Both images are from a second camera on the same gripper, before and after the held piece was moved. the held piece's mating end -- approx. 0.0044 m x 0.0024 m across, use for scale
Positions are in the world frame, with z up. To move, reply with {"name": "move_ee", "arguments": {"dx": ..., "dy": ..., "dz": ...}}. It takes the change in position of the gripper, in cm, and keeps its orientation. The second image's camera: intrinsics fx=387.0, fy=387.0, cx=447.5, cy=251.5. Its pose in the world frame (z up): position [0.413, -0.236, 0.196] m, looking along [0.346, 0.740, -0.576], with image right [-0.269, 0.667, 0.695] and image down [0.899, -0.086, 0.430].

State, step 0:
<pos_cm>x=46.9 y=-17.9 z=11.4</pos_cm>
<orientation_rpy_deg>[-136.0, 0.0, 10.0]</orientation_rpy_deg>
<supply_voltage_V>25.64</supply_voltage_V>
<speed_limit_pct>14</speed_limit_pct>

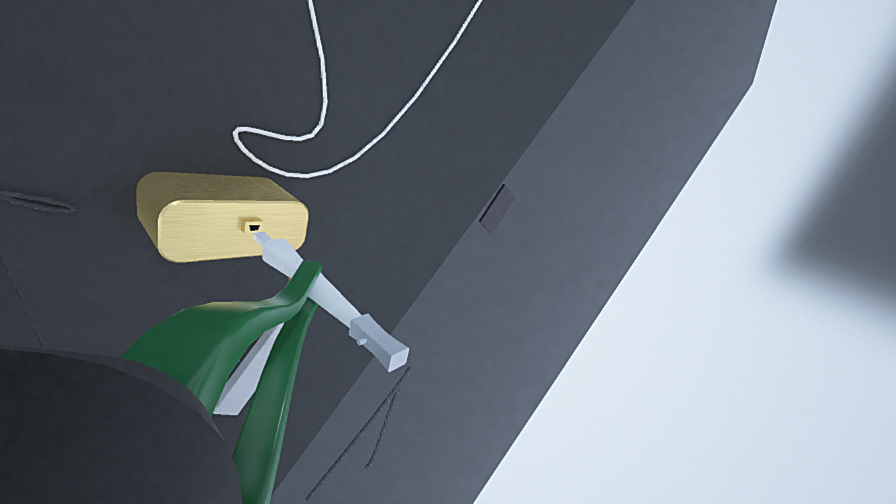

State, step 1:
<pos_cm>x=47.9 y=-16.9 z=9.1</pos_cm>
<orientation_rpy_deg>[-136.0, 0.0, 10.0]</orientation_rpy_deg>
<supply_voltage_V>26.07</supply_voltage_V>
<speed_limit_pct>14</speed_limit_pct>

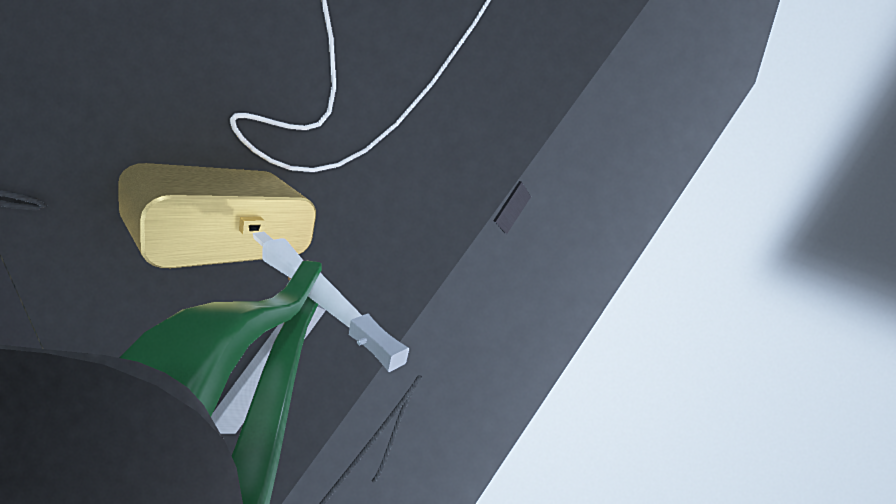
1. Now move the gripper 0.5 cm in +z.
{"name": "move_ee", "arguments": {"dx": 0.0, "dy": 0.0, "dz": 0.5}}
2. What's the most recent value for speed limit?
14%
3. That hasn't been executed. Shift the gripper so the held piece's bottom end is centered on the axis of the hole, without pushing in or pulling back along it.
{"name": "move_ee", "arguments": {"dx": 0.1, "dy": 0.3, "dz": 0.0}}
